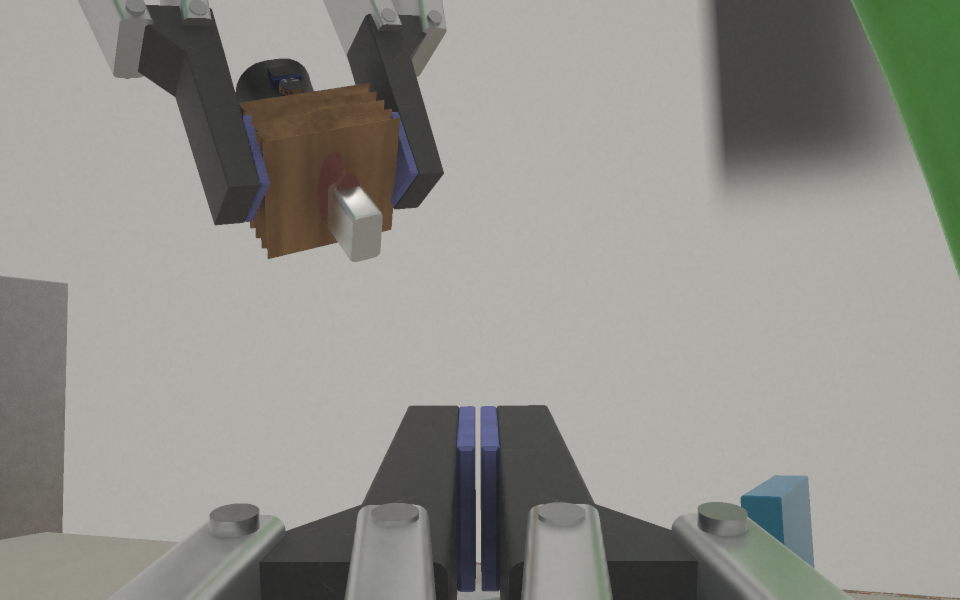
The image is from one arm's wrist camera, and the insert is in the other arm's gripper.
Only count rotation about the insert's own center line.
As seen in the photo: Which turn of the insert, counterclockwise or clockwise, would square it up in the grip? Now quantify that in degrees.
clockwise, 8°
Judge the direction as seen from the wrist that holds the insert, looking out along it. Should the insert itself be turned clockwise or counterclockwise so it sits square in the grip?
counterclockwise
